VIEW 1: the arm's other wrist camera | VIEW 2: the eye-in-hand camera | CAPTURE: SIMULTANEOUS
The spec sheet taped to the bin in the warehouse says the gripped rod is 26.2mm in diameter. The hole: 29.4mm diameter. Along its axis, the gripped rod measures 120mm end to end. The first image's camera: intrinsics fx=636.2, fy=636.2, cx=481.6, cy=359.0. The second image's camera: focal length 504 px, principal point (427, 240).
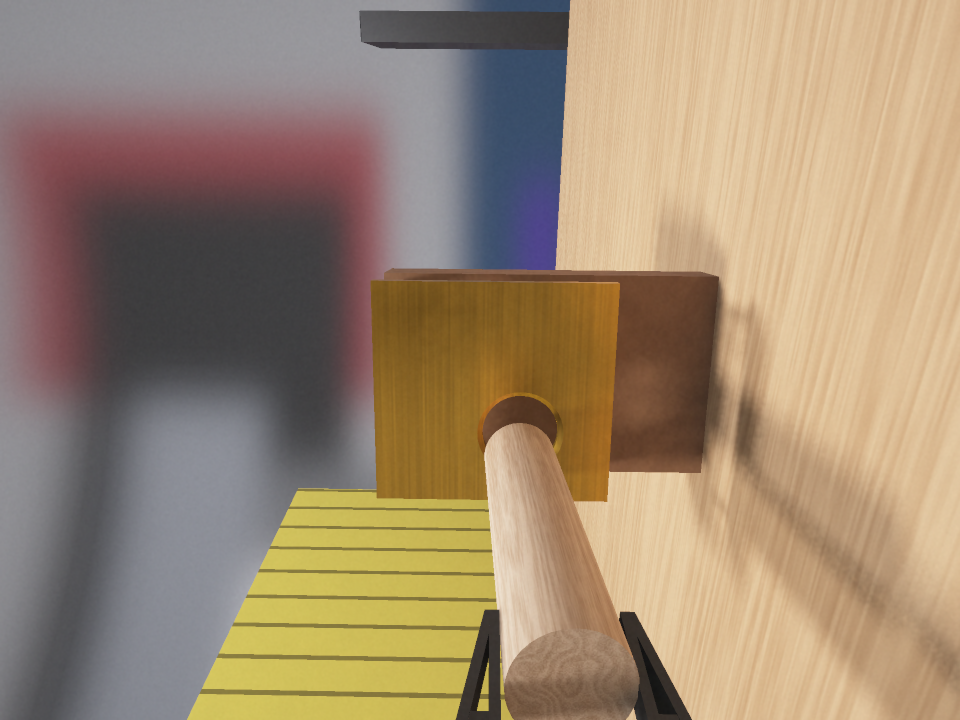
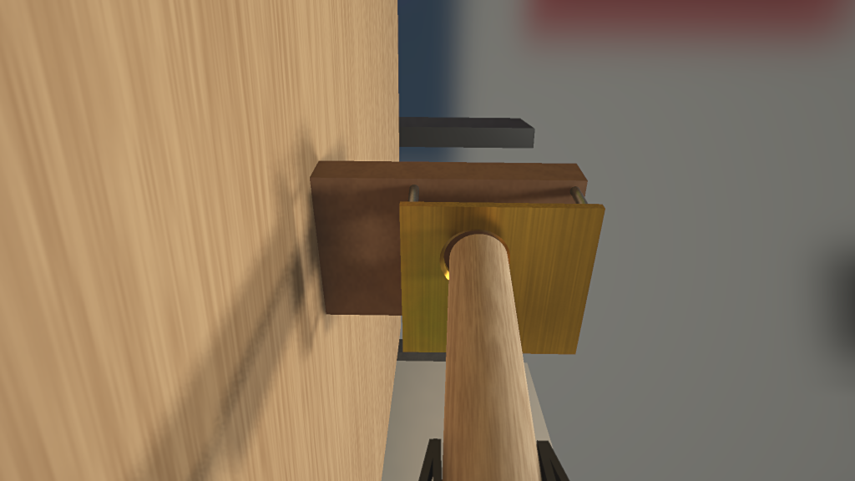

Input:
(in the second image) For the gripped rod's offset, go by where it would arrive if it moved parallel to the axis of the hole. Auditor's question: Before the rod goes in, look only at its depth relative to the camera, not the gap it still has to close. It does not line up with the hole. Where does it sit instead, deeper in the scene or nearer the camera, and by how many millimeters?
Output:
Nearer the camera, 6 mm

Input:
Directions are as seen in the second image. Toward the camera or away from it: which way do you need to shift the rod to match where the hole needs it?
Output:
Away

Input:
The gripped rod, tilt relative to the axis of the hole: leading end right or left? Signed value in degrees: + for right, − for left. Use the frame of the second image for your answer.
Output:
2

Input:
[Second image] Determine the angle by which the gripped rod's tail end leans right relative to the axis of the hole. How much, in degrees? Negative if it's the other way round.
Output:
-2
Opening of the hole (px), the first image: (520, 433)
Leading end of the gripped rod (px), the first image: (519, 456)
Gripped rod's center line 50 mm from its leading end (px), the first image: (533, 517)
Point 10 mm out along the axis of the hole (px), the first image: (521, 442)
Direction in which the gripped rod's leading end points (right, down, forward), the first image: [-0.03, -0.22, 0.97]
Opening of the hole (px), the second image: (474, 259)
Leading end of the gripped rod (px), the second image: (478, 259)
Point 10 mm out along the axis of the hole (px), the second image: (476, 271)
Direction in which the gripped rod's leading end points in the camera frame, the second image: [0.06, -0.50, 0.86]
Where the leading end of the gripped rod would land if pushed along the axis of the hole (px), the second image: (477, 249)
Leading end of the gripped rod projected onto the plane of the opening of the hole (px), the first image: (518, 448)

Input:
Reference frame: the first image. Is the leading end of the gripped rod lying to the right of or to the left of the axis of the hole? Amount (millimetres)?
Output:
Left, 2 mm

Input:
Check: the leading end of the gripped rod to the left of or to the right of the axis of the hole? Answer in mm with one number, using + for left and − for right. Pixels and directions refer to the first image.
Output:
2
